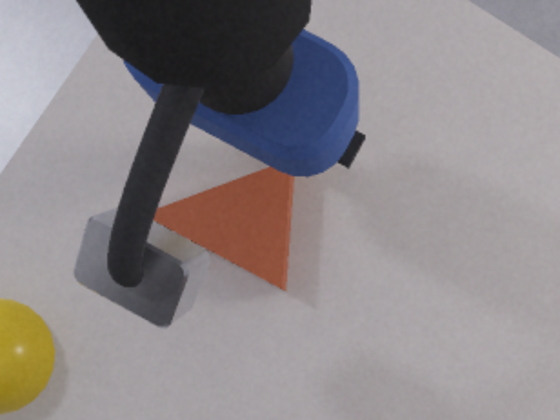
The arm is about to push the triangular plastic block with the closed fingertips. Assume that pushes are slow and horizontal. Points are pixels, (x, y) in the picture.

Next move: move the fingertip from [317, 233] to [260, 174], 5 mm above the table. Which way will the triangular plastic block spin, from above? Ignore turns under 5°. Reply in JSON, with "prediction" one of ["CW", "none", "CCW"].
{"prediction": "CCW"}
